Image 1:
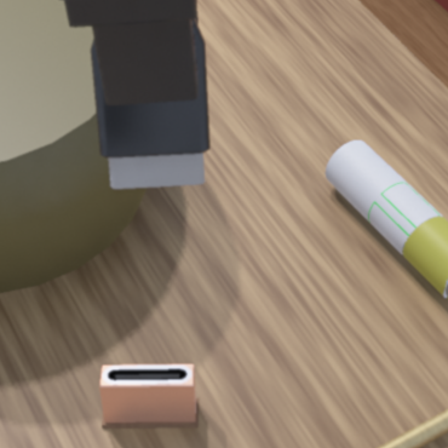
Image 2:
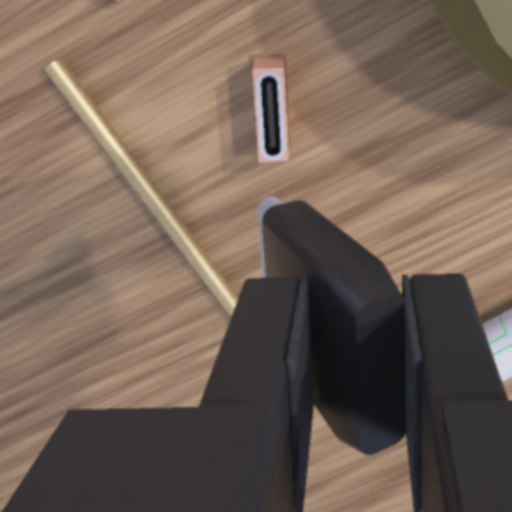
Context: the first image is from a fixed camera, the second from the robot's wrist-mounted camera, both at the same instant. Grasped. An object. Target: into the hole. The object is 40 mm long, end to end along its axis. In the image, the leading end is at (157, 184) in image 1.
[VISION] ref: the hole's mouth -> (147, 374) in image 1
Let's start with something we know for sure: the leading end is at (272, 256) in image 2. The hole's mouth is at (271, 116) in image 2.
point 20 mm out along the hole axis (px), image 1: (142, 327)
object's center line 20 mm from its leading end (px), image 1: (152, 104)
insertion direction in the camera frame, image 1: [0.05, 0.71, 0.70]
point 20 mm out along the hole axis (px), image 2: (270, 137)
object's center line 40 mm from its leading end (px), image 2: (382, 376)
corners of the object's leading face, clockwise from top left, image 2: (256, 200), (279, 194), (287, 308), (265, 315)
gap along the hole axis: 69.4 mm
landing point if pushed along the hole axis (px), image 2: (274, 140)
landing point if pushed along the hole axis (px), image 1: (171, 373)
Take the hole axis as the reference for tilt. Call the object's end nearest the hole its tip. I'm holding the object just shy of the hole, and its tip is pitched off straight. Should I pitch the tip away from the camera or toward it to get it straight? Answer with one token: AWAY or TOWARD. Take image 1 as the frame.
AWAY
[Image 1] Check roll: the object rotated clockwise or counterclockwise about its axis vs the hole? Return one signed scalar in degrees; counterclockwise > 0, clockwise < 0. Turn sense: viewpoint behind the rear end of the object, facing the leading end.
0.0
